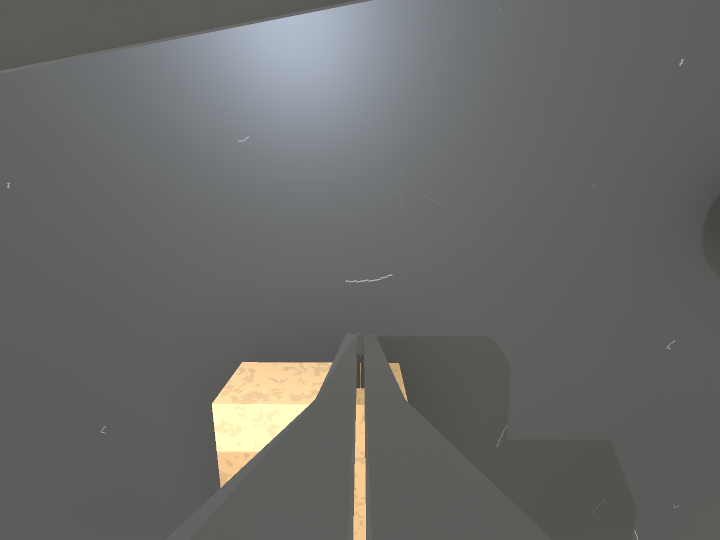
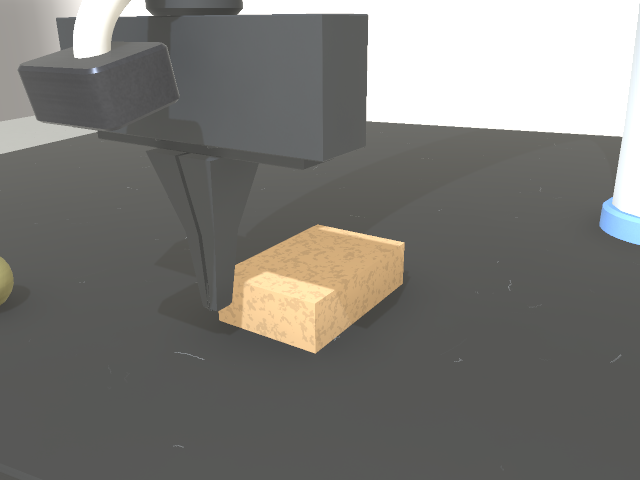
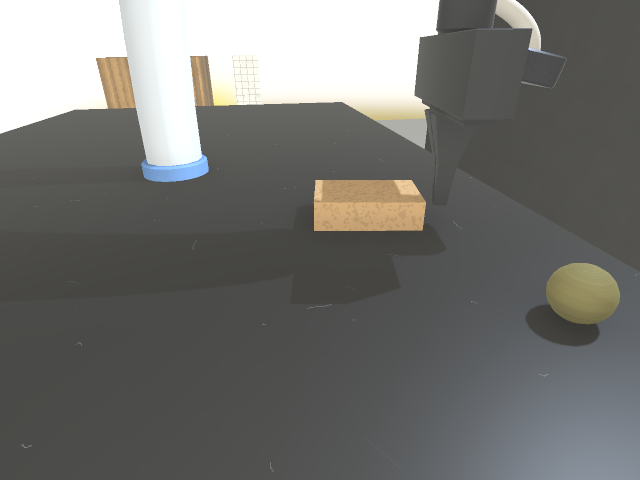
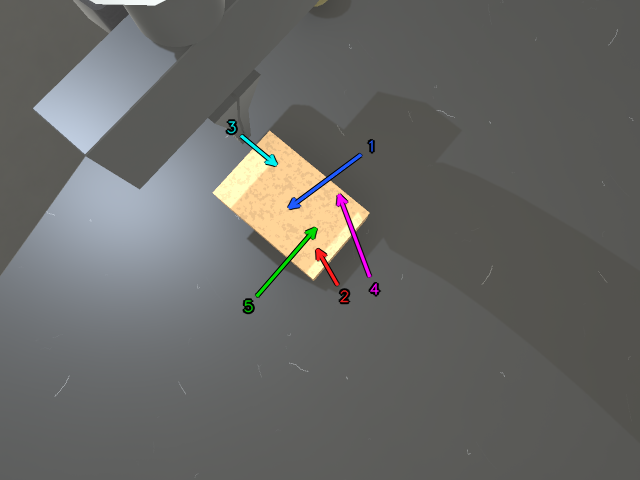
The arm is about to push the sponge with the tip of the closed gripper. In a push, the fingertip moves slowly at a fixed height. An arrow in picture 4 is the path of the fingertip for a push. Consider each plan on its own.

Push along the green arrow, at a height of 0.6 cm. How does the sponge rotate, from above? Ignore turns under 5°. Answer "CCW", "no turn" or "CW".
CCW

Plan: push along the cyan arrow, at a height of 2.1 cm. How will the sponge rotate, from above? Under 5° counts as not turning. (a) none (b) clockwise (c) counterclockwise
b
